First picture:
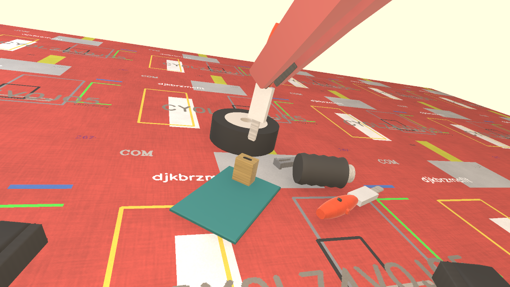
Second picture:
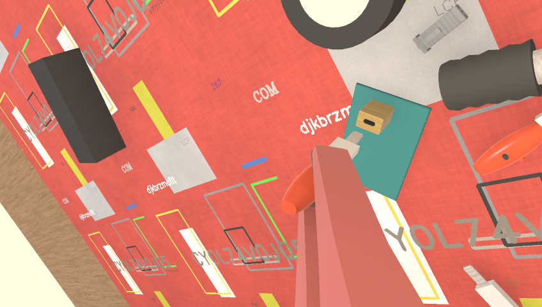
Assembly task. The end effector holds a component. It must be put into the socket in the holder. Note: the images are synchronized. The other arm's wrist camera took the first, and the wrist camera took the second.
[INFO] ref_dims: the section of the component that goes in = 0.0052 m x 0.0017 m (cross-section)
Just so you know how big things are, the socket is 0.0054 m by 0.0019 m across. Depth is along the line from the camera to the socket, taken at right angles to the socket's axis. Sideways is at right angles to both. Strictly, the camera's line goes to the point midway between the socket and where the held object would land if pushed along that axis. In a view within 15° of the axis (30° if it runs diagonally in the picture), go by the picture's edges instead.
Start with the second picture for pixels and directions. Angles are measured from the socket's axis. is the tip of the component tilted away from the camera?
yes
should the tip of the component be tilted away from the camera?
no
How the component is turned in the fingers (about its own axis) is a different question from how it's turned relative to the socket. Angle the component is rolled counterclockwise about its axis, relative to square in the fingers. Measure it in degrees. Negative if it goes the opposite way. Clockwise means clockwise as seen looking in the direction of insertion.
10
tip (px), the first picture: (251,139)
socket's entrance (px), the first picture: (247,158)
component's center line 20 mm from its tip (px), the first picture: (259,108)
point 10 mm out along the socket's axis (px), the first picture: (250,144)
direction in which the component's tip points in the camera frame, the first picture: [-0.24, 0.90, 0.36]
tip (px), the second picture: (358,133)
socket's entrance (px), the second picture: (369,122)
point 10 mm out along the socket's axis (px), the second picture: (360,131)
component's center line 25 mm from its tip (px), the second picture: (336,156)
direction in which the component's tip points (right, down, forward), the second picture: [0.53, -0.42, 0.74]
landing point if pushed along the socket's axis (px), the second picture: (369,122)
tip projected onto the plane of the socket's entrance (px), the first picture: (247,158)
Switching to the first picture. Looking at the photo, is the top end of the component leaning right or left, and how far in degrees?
Right, 3°
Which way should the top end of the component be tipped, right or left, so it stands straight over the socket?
It should be tipped left.
